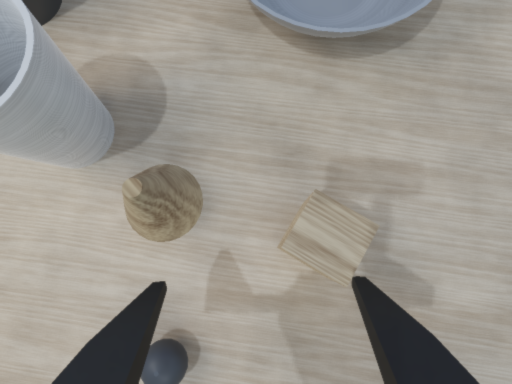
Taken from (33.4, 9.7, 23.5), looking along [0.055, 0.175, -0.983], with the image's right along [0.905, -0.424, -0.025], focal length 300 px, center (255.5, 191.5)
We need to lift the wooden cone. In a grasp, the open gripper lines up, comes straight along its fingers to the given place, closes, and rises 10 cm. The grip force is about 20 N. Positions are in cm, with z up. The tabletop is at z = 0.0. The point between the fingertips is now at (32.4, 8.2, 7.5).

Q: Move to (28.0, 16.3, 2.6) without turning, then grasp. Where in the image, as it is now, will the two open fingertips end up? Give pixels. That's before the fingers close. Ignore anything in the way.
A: (88, 196) and (221, 192)

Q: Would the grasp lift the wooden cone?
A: Yes
